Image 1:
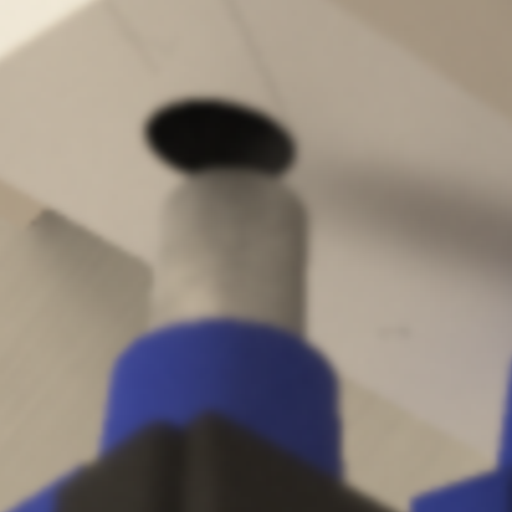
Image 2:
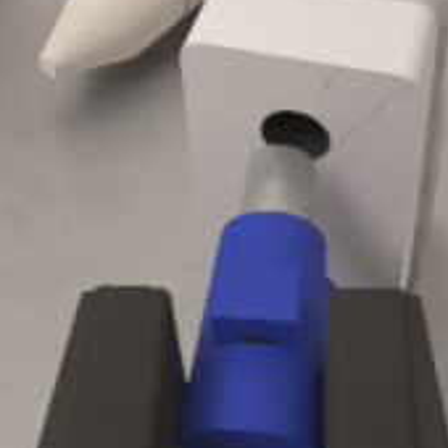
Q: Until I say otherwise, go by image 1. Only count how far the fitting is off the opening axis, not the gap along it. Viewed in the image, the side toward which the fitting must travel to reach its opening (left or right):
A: Left
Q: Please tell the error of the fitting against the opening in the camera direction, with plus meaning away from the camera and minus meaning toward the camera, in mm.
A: +2.1 mm
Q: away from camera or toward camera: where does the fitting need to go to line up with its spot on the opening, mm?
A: toward camera, 2.1 mm
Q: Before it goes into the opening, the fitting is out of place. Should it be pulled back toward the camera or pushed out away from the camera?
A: Pulled back
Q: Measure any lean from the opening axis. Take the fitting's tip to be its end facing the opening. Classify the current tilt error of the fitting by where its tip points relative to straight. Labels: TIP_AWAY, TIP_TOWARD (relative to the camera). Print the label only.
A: TIP_AWAY
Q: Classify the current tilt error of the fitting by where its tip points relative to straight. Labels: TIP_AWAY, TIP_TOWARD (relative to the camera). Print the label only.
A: TIP_AWAY
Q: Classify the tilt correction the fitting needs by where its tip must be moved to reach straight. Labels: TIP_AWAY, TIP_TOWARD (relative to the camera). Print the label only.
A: TIP_TOWARD
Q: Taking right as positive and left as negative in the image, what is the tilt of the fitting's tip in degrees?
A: -6°
